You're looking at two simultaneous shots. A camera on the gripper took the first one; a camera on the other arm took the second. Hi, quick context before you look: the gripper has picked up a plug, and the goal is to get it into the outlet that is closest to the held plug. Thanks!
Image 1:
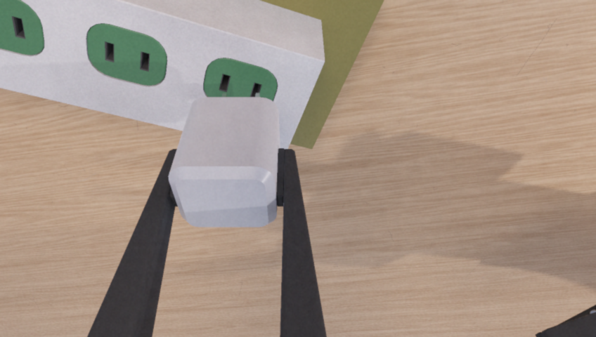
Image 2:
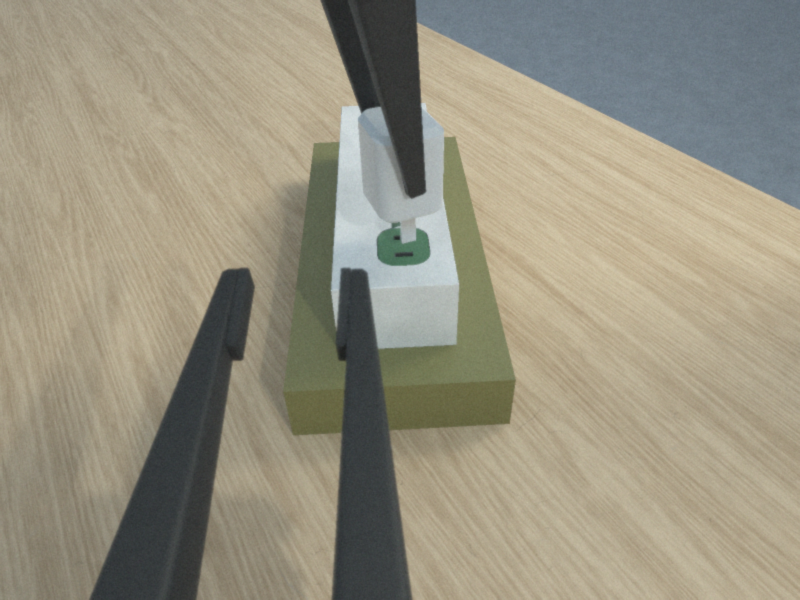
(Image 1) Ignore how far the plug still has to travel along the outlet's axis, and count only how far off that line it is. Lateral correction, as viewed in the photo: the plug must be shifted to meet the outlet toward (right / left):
Left
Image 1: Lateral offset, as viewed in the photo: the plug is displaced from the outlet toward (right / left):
Right
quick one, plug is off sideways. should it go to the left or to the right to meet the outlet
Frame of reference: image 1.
to the left
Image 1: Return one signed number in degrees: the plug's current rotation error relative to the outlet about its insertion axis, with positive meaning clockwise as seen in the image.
-18
